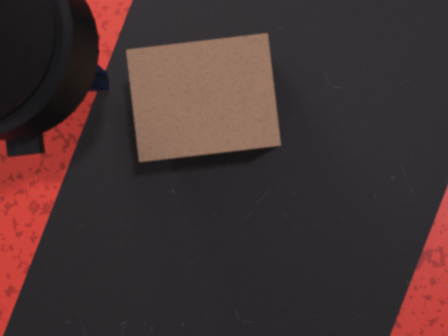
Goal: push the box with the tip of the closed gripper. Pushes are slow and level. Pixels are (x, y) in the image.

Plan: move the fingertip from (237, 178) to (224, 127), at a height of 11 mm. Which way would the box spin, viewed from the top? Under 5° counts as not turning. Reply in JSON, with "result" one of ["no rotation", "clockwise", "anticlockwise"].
{"result": "no rotation"}
